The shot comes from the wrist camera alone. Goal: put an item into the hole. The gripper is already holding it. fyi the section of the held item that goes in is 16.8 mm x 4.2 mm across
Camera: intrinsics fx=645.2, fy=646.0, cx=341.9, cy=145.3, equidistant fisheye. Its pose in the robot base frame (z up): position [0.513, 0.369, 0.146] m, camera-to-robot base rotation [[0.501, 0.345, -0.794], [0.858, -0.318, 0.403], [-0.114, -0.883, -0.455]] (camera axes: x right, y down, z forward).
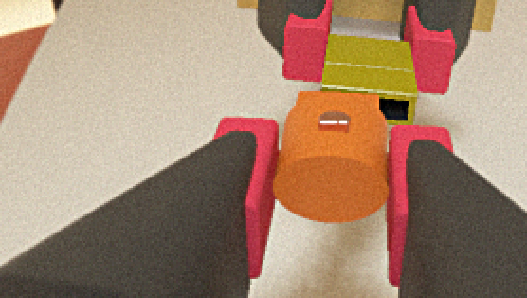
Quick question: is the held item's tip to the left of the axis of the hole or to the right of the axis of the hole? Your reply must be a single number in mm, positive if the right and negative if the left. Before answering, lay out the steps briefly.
Leading end at (338, 100), hole at (367, 107)
Gap along the axis ≈ 2.1 mm
Pushed straight in, it lands at (338, 96)
Its miss has a component of 29.4 px to the left
Scale that way ≈ 4.67 px/mm
Offset = 29.4 / 4.67 = 6.3 mm
Answer: -6.3

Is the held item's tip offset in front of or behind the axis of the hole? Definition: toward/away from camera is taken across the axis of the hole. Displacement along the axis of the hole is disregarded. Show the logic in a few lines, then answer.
Leading end at (338, 100), hole at (367, 107)
Gap along the axis ≈ 2.1 mm
Pushed straight in, it lands at (338, 96)
Its miss has a component of 9.3 px toward the viewer
Scale that way ≈ 4.18 px/mm
Offset = 9.3 / 4.18 = 2.2 mm
Answer: In front

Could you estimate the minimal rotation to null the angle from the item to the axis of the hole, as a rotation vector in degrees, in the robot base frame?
[0, 0, 0]

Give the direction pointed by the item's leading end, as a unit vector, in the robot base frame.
[-0.84, 0.54, 0.05]

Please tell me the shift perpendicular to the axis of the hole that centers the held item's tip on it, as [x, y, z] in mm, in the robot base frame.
[3.1, 5.1, -3.1]

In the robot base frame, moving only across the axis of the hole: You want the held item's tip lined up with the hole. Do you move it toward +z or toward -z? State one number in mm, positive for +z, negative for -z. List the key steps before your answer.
Move to the right ≈ 6.3 mm, along [0.53, 0.84, -0.15]
Move away from the viewer ≈ 2.2 mm, along [-0.12, -0.10, -0.99]
z: 6.3 × -0.15 + 2.2 × -0.99 = -3.1 mm
Answer: -3.1

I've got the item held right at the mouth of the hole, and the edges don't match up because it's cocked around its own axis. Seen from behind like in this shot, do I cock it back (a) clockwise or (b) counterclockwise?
a

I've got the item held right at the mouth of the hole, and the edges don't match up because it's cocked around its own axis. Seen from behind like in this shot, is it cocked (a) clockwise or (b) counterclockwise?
b
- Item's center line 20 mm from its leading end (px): (334, 149)
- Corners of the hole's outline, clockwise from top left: (327, 92), (410, 100), (406, 121), (326, 113)
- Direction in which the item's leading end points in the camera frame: [0.03, -0.51, 0.86]
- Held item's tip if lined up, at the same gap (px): (367, 111)
